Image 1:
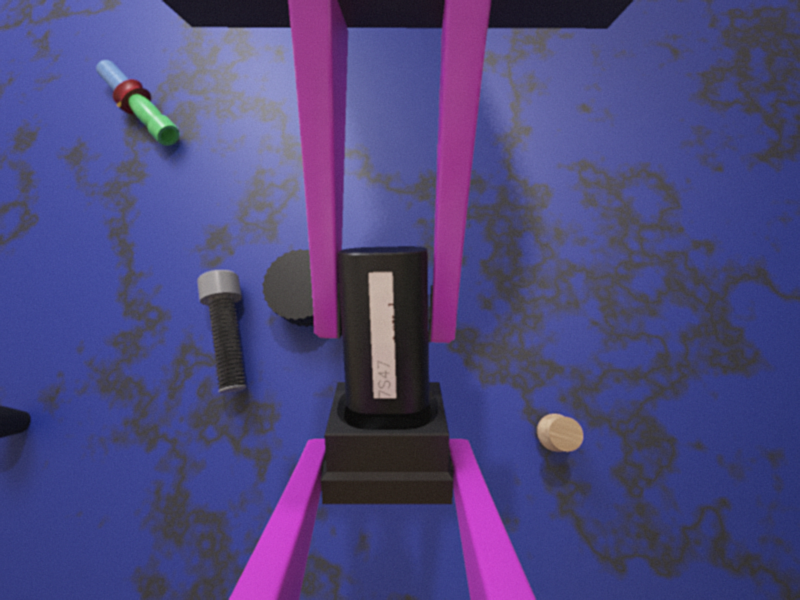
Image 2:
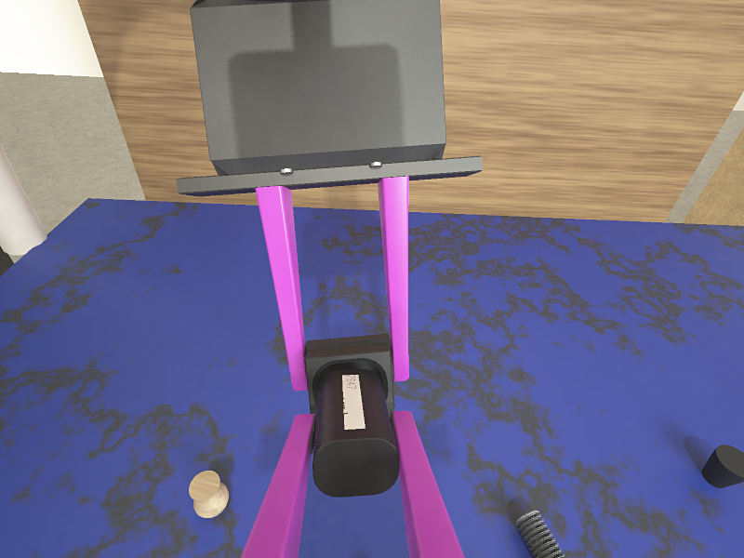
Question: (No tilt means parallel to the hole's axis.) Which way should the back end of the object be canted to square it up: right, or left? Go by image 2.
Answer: It should be canted left.
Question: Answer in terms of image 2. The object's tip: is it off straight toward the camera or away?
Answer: Toward, by 7°.
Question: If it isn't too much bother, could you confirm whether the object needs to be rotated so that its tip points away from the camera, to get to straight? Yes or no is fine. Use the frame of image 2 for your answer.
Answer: Yes
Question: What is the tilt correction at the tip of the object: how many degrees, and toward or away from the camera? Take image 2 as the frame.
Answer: 7° away from the camera
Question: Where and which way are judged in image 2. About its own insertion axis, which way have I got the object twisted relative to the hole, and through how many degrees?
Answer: Clockwise, through 3 degrees.
